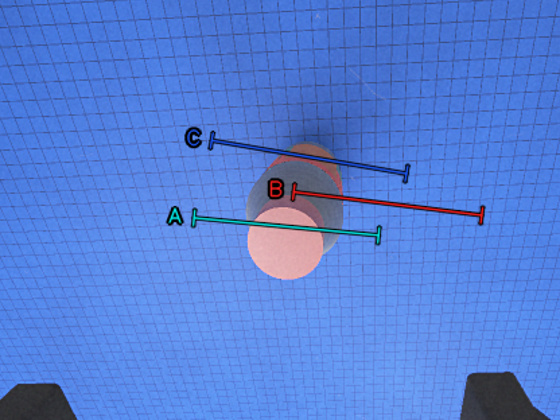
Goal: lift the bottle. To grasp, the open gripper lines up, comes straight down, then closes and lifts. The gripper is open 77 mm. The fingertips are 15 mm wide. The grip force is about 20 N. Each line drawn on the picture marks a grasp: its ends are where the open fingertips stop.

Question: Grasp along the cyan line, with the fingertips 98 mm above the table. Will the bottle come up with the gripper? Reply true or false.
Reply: true
